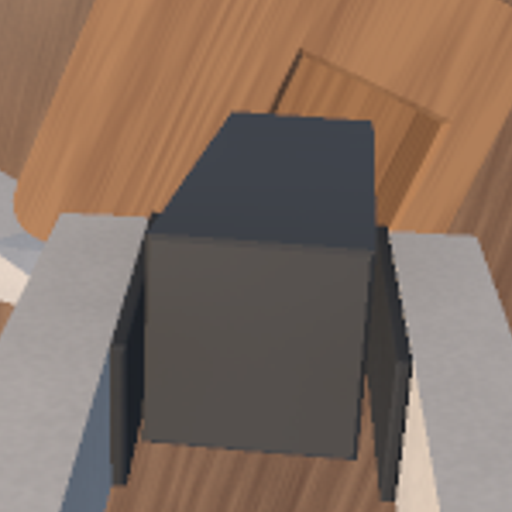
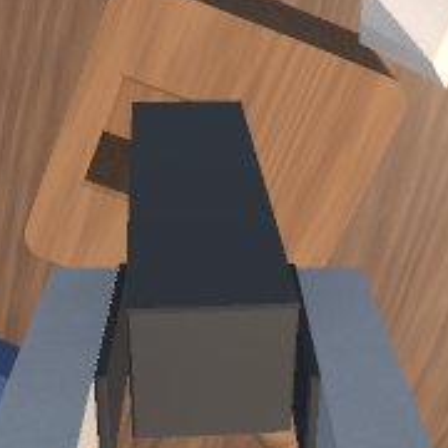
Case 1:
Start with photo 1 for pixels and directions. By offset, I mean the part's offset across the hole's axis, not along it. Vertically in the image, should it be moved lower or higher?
Higher
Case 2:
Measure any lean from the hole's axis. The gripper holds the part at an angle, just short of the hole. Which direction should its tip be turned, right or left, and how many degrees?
Left, 2 degrees
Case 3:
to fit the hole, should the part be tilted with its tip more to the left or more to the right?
left
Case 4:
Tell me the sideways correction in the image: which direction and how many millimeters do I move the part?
Right, 5.8 mm
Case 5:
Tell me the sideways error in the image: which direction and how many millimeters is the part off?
Left, 5.8 mm
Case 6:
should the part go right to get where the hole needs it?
yes
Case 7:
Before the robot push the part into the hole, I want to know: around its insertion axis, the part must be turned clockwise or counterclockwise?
Clockwise
